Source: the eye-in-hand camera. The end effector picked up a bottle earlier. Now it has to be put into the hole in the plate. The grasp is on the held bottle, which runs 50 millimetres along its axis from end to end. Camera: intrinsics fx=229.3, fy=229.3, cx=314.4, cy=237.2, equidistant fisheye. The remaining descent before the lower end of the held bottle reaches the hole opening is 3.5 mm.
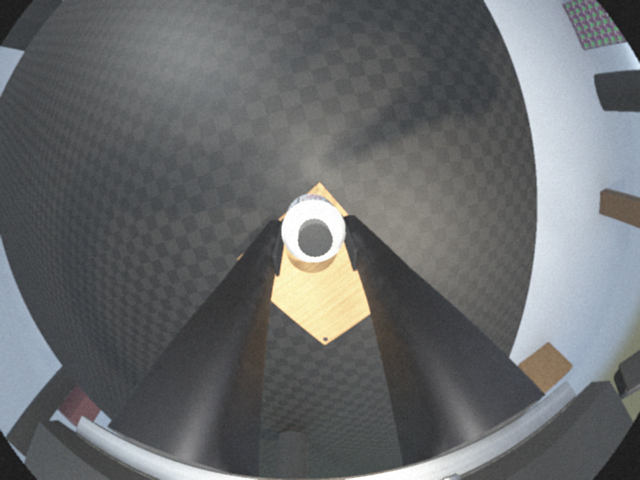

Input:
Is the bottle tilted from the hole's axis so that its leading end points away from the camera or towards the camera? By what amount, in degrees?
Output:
0°
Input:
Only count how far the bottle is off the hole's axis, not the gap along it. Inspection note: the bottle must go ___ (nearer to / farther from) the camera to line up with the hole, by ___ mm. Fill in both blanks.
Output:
Farther from, 23 mm
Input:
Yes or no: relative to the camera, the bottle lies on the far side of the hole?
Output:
No
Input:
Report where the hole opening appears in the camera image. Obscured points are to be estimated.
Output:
x=311, y=249
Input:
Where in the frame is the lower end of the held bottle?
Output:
x=311, y=217
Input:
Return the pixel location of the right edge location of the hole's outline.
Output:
x=337, y=248
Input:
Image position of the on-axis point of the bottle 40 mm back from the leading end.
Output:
x=314, y=234
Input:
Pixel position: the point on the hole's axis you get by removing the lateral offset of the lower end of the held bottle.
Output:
x=311, y=251
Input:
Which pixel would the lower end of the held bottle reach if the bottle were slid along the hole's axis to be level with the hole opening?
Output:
x=311, y=216
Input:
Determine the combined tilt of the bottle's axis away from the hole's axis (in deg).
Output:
1°
